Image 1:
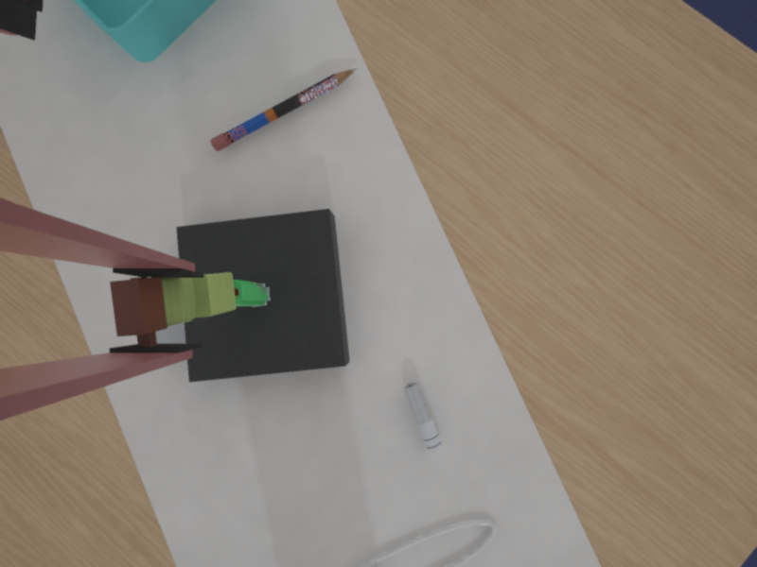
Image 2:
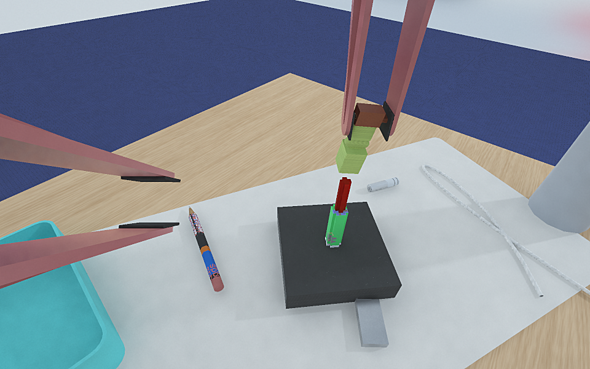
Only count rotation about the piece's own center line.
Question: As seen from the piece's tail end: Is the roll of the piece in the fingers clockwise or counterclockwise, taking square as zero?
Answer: counterclockwise
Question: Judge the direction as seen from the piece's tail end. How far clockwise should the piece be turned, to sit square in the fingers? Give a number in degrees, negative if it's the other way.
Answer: 5
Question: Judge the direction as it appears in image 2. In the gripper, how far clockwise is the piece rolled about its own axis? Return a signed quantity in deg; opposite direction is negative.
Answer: -5
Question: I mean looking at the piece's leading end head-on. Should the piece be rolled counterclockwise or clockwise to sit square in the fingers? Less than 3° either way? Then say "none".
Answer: counterclockwise
